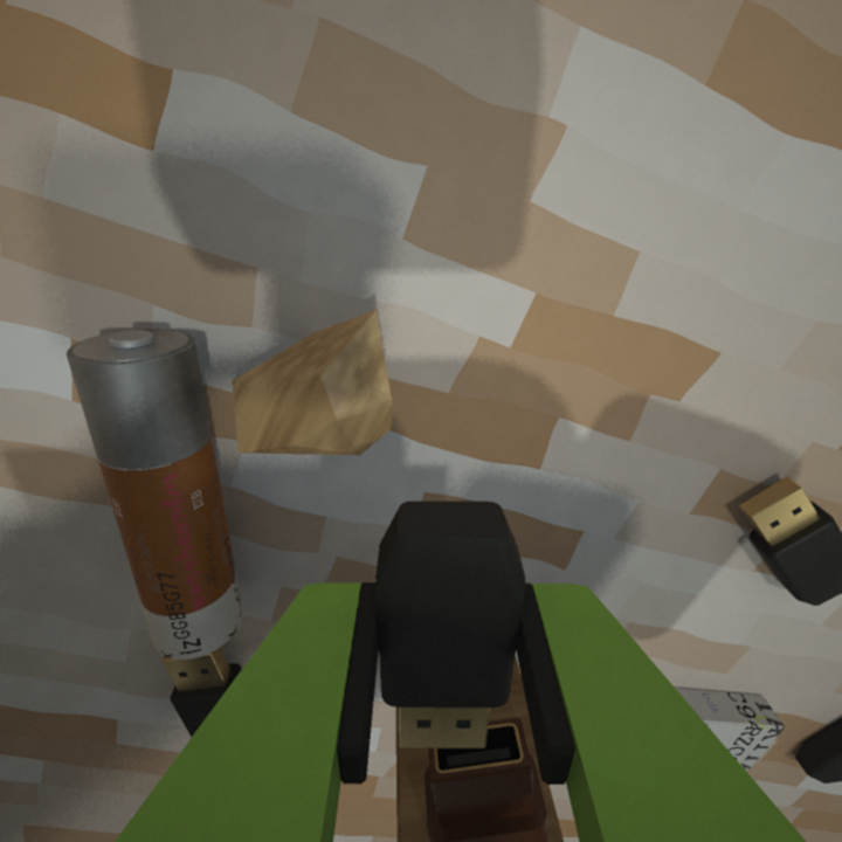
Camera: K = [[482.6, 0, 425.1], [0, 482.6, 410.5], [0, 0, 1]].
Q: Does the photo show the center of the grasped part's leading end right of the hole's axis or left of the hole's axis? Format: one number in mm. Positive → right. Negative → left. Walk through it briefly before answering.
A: Tip at [442, 732], hole at [477, 747]
Gap along the axis ≈ 8.6 mm
Pushed straight in, it lands at [448, 765]
Its miss has a component of 31.8 px left
Scale that way ≈ 6.56 px/mm
Offset = 31.8 / 6.56 = 4.8 mm
So: -4.8
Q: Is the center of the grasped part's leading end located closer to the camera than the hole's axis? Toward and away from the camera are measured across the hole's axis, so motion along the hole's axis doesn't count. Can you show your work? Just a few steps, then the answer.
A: Tip at [442, 732], hole at [477, 747]
Gap along the axis ≈ 8.6 mm
Pushed straight in, it lands at [448, 765]
Its miss has a component of 13.0 px closer to the camera
Scale that way ≈ 7.13 px/mm
Offset = 13.0 / 7.13 = 1.8 mm
So: yes
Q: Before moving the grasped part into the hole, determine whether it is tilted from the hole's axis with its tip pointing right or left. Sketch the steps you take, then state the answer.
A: Tip at [442, 732]
30 mm back along its center line: [448, 575]
If it were straight, that would be at [414, 577]
The difference has a component of 34.3 px right
At about 8.69 px/mm, that's 34.3 / 8.69 = 3.9 mm
Its rear end leans asin(3.9 / 30) = 7° that way, so its tip points left
So: left
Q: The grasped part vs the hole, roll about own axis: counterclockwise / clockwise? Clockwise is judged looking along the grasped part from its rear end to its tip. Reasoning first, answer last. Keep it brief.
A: Across its tip, its midline runs from [399, 732] to [483, 732]
Matched to the hole, that would run from [399, 734] to [483, 729]
So it's rolled about 3° clockwise
So: clockwise
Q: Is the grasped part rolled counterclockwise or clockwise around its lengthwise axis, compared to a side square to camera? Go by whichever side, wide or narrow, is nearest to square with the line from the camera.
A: counterclockwise
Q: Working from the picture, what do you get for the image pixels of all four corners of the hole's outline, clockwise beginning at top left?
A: [435, 736], [513, 725], [521, 759], [438, 771]
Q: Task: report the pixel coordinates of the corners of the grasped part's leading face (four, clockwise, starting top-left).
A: [400, 716], [482, 716], [485, 749], [399, 748]
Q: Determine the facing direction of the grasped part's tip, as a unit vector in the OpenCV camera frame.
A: [-0.01, 0.90, 0.44]
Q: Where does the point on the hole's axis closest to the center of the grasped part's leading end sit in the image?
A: [473, 713]
